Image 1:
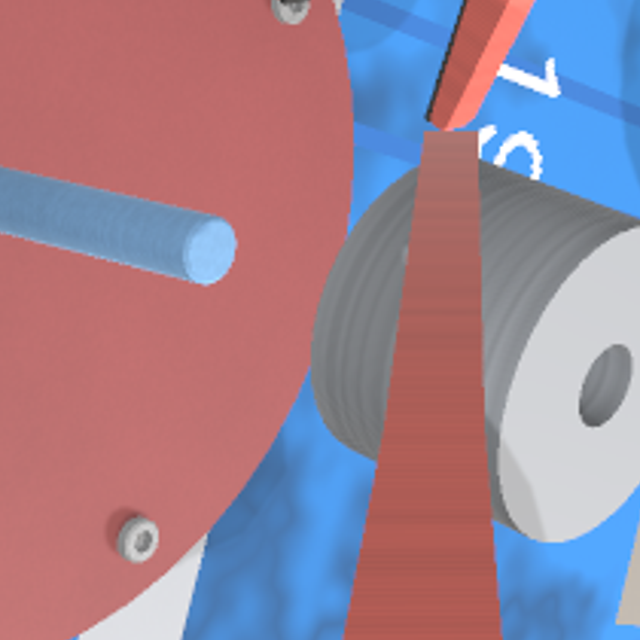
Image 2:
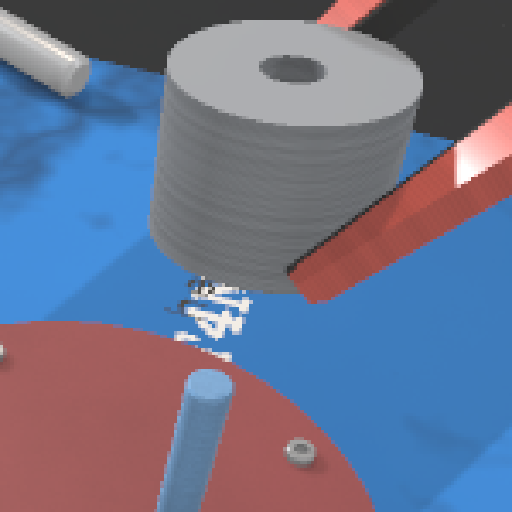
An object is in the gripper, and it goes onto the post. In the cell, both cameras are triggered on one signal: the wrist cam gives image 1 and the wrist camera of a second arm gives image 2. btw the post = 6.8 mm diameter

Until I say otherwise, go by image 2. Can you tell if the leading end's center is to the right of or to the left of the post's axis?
right
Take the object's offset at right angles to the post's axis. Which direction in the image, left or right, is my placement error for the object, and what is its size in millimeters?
Right, 1.3 mm
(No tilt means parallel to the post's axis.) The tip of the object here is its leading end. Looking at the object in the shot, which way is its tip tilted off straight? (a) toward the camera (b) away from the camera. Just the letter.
a
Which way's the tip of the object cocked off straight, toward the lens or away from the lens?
Toward
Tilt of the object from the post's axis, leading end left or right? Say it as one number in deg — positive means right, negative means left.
4
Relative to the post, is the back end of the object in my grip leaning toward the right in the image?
No
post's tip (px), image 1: [212, 250]
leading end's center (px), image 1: [419, 304]
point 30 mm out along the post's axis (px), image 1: [445, 307]
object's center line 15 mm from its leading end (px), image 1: [551, 362]
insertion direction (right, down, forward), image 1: [-0.80, -0.15, 0.58]
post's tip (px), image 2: [210, 384]
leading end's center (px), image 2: [262, 231]
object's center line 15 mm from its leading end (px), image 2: [283, 117]
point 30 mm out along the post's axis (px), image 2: [254, 218]
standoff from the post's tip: 28.1 mm
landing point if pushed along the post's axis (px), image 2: [220, 385]
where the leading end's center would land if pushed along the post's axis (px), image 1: [202, 251]
